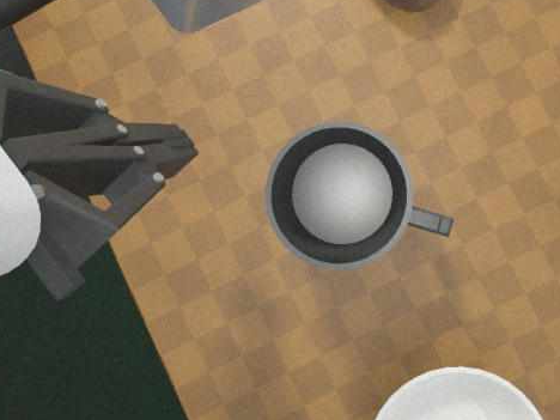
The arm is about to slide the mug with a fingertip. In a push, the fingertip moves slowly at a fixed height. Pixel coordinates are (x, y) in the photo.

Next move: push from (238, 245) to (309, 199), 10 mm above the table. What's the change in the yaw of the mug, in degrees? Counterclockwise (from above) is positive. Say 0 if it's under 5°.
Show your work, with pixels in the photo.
In the photo, it goes mostly right.
The center of mass is at (349, 196).
The push's line passes above the center of mass.
Pushing right, above the center of mass, turns it clockwise.
Answer: -10
